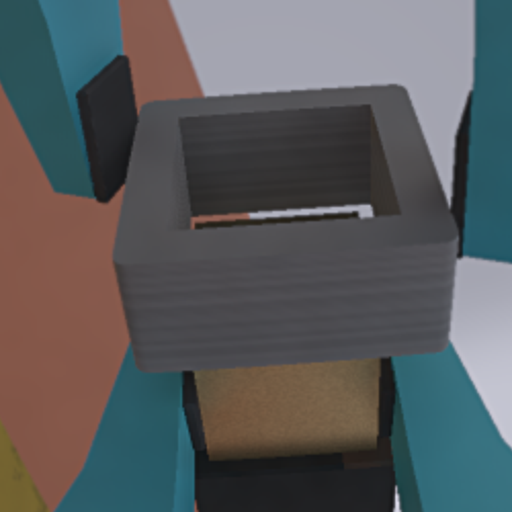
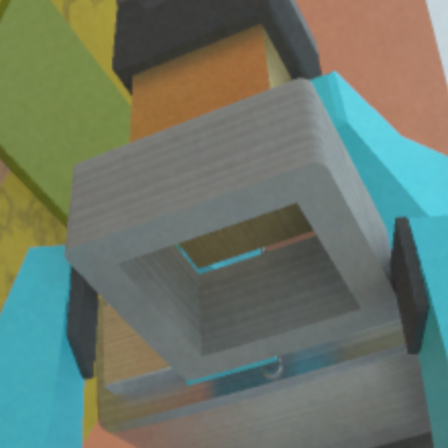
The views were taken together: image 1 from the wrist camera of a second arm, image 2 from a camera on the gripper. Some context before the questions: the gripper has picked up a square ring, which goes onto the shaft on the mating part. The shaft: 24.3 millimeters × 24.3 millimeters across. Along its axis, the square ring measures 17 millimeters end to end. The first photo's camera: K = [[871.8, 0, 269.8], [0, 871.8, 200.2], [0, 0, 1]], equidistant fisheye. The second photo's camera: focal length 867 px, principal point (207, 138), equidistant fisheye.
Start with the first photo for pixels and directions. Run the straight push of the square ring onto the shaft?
Yes. It's lined up and straight, so guide it straight on.

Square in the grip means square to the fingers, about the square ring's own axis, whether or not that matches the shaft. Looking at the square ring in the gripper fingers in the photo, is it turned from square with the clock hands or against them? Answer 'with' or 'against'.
against

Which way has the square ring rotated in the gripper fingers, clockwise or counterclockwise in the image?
Counterclockwise
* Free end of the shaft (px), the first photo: (280, 268)
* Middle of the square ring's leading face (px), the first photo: (285, 266)
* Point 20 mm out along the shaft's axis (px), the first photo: (271, 141)
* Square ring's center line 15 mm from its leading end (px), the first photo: (279, 173)
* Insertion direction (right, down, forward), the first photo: [0.06, 0.83, 0.56]
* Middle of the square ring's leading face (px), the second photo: (238, 202)
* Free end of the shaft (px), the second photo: (233, 203)
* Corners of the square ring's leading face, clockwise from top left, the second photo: (68, 165), (307, 73), (389, 234), (184, 301)
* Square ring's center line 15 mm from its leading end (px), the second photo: (243, 278)
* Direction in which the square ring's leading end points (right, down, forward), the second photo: [-0.03, -0.68, 0.73]
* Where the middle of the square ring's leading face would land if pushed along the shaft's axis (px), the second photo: (237, 201)
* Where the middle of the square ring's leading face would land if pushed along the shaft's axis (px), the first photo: (285, 267)

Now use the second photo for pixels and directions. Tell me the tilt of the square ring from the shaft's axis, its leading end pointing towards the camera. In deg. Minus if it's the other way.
0
